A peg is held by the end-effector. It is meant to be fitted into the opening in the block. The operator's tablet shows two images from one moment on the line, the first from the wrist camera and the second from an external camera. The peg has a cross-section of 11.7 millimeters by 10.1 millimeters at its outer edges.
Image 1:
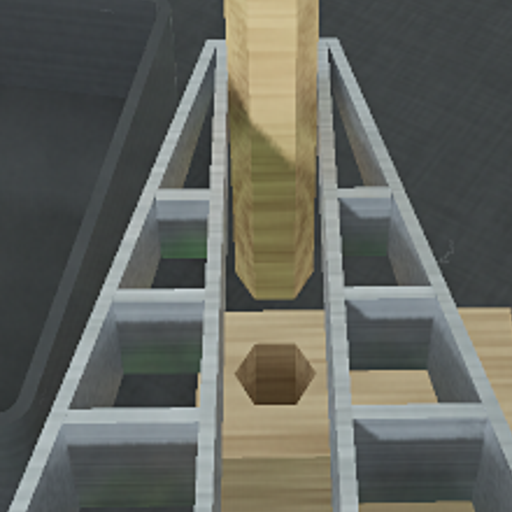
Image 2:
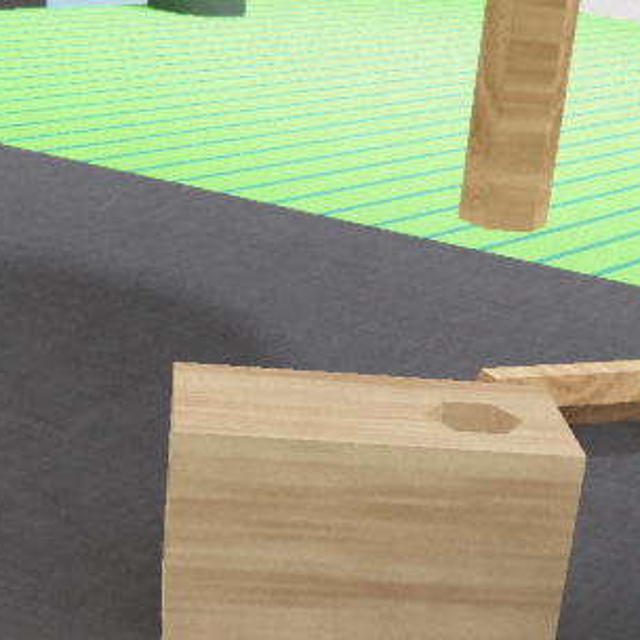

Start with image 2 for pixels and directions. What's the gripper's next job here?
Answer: It's lined up and straight, so slide it straight in.
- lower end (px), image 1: (274, 271)
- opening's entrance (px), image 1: (275, 373)
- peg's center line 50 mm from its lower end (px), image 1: (272, 21)
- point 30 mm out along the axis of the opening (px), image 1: (274, 257)
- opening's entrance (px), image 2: (474, 417)
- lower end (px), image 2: (502, 221)
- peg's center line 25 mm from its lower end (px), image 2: (530, 18)
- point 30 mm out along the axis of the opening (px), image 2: (505, 196)
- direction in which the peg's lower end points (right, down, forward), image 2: [-0.09, 0.89, 0.44]
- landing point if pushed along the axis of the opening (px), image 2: (474, 417)
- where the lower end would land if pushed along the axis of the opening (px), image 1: (275, 373)
